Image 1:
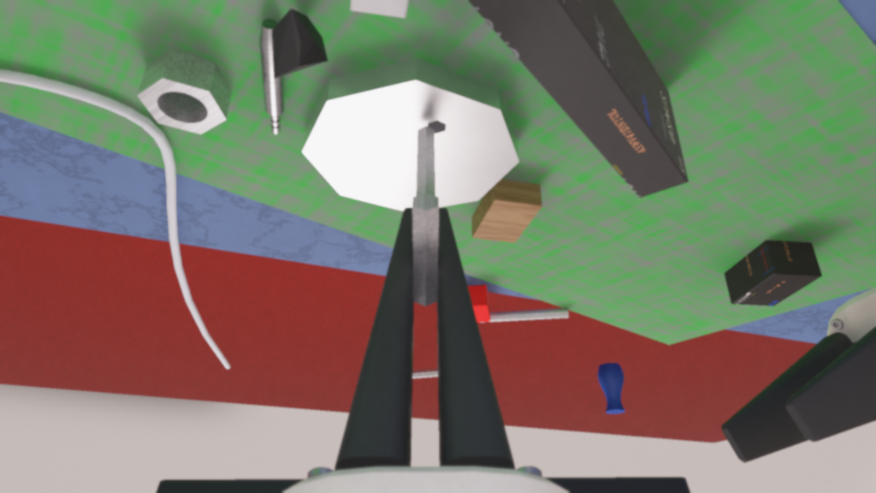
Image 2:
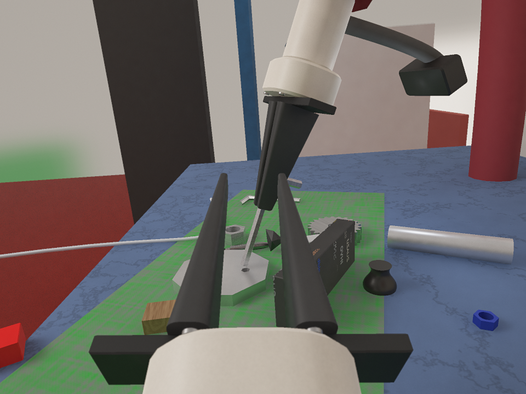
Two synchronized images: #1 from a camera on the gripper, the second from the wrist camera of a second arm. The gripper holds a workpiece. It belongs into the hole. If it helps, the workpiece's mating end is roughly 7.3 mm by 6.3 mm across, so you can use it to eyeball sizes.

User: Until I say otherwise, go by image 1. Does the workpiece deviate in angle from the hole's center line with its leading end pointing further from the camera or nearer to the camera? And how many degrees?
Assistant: 22 degrees further
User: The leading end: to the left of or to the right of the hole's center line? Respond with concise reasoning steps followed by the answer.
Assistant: Leading end at (425, 133), hole at (436, 127)
Gap along the axis ≈ 3.2 mm
Pushed straight in, it lands at (426, 126)
Its miss has a component of 10.7 px to the left
Scale that way ≈ 2.66 px/mm
Offset = 10.7 / 2.66 = 4.0 mm
Answer: Left
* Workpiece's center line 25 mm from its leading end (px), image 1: (425, 170)
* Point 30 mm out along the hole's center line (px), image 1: (436, 194)
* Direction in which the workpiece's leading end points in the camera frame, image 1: [-0.01, -0.65, 0.76]
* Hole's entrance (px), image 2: (245, 269)
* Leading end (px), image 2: (244, 264)
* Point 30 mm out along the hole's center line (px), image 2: (242, 238)
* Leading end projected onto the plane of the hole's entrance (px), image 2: (244, 267)
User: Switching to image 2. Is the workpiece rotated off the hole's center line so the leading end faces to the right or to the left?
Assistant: Left
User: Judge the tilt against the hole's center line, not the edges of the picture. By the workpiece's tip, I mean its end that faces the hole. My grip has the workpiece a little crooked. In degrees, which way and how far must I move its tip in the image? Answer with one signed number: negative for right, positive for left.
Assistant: -21°
